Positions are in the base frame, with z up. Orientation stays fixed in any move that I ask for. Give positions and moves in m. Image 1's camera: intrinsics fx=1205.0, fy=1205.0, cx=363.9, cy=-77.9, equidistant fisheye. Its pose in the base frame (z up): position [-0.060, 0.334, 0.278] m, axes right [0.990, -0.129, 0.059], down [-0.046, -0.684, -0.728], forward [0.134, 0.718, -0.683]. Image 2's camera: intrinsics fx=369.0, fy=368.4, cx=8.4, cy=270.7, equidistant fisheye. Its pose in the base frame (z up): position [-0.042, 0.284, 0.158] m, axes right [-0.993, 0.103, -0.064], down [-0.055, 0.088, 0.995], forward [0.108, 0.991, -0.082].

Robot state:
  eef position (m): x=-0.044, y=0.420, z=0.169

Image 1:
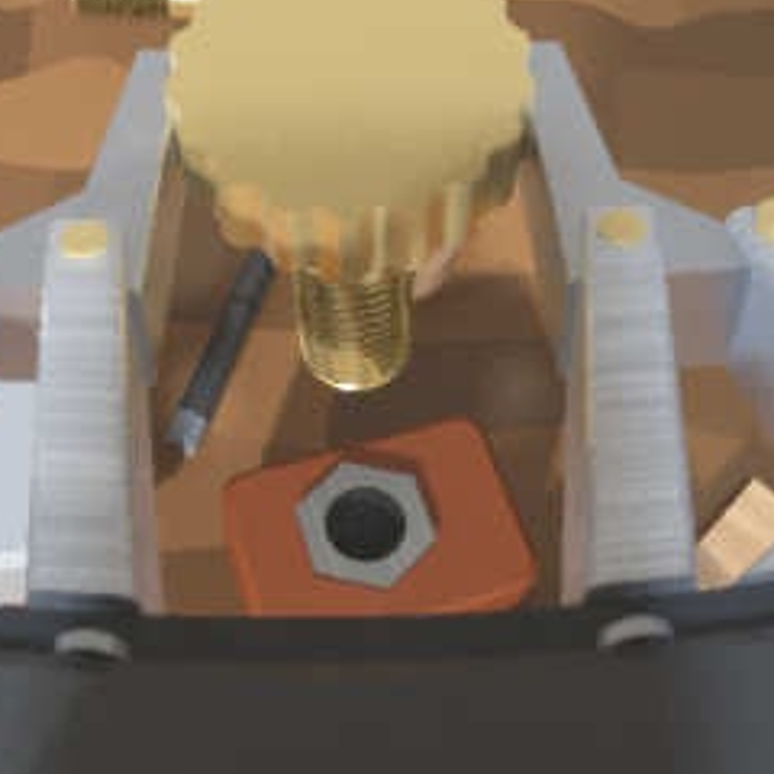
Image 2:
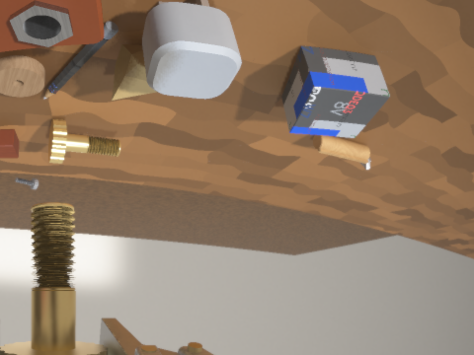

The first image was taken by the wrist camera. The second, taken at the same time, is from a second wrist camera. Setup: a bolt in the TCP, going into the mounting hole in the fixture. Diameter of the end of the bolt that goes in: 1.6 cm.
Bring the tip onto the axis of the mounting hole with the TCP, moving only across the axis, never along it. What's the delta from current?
x=0.006, y=-0.001, z=0.000
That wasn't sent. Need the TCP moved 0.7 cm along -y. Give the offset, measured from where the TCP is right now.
x=0.000, y=-0.007, z=0.000
